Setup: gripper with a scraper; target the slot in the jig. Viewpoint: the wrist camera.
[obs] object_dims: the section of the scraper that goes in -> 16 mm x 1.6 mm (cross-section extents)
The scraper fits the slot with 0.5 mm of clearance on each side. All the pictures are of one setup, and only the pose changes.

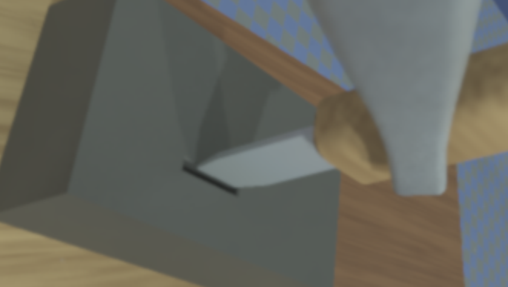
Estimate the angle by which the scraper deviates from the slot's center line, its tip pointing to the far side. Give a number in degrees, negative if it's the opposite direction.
0.0
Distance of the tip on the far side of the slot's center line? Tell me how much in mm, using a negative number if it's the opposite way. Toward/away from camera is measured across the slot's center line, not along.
0.0
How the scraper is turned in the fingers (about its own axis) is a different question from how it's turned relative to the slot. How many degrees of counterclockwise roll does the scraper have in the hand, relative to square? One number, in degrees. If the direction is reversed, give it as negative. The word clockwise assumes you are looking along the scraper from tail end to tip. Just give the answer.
0.0
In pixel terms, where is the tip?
[216, 176]
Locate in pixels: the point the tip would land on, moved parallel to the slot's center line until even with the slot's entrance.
[212, 177]

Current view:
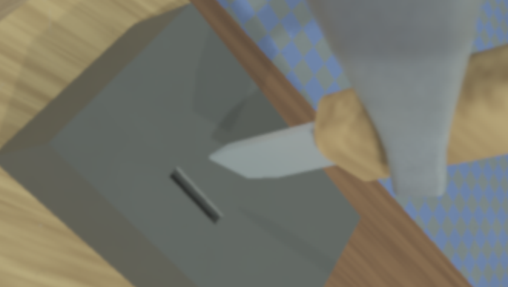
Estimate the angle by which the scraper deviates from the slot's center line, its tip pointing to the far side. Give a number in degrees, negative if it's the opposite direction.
-3.5
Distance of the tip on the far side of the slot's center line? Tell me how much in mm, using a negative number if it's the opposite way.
1.4
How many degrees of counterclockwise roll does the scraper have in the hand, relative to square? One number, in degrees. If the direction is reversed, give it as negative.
-1.6
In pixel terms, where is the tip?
[229, 167]
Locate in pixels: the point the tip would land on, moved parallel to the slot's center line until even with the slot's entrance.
[198, 172]

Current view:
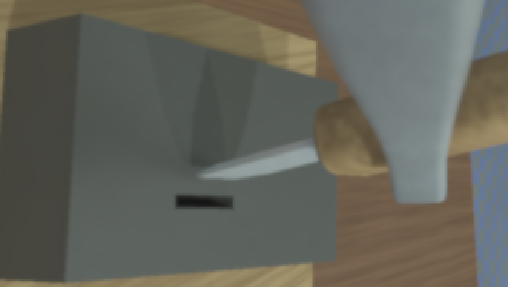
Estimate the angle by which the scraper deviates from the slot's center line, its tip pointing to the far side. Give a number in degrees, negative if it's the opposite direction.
-3.0
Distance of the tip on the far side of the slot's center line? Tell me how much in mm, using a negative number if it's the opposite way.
0.7
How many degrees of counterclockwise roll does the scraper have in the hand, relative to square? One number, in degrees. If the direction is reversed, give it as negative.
19.5
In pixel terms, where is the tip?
[216, 176]
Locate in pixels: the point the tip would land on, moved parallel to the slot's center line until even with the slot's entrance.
[209, 176]

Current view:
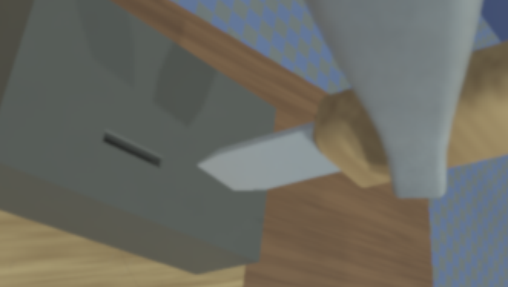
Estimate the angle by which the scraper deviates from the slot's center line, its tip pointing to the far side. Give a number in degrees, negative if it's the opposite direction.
0.0
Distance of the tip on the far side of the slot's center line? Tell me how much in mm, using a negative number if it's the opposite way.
-4.7
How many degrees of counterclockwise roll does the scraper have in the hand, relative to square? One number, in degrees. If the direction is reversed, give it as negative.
-7.8
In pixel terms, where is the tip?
[216, 176]
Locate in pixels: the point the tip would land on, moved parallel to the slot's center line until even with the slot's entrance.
[134, 199]

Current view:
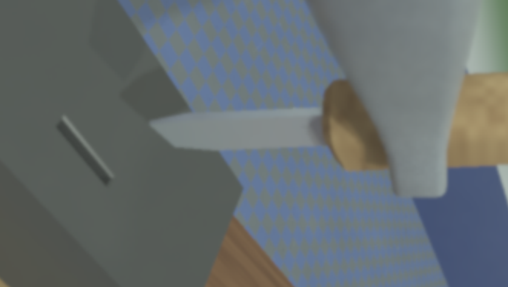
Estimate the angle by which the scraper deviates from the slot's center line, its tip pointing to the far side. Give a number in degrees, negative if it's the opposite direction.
-11.0
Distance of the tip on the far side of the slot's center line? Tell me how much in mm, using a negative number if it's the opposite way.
1.5
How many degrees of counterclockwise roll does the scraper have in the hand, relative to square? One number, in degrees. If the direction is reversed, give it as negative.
5.6
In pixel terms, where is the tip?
[162, 134]
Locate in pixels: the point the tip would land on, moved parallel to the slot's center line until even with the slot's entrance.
[91, 148]

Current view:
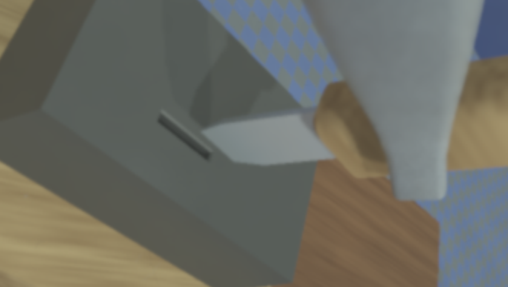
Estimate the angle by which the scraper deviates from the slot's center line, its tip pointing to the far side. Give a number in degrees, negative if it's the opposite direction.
4.9
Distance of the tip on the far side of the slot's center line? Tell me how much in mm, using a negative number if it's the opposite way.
0.6
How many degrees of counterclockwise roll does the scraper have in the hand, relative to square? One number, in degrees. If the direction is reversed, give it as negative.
-11.6
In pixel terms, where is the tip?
[218, 145]
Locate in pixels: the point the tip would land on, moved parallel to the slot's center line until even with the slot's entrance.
[192, 151]

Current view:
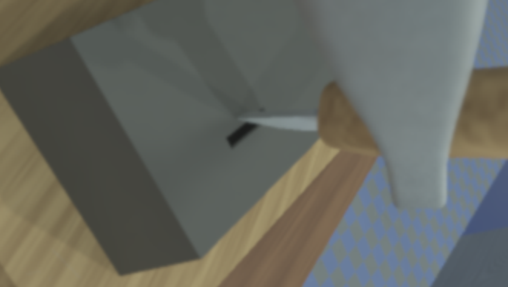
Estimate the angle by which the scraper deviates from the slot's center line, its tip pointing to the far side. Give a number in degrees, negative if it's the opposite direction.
18.3
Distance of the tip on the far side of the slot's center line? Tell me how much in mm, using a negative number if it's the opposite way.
2.1
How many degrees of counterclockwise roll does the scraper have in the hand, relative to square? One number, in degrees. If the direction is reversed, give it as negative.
11.6
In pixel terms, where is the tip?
[258, 121]
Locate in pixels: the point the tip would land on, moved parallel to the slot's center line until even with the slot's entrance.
[253, 123]

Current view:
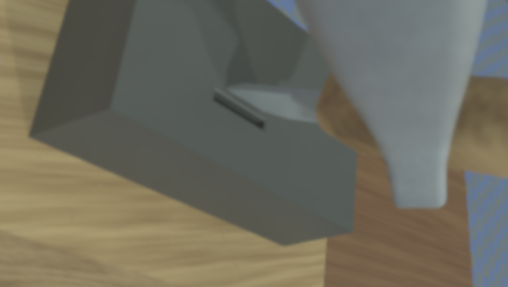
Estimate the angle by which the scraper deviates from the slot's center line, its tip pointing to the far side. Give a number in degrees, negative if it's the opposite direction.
15.6
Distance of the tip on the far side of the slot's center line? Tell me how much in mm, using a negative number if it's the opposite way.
2.3
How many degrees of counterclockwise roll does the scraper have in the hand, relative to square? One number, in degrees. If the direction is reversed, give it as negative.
-0.4
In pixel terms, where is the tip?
[245, 99]
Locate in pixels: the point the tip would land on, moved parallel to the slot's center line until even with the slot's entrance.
[244, 99]
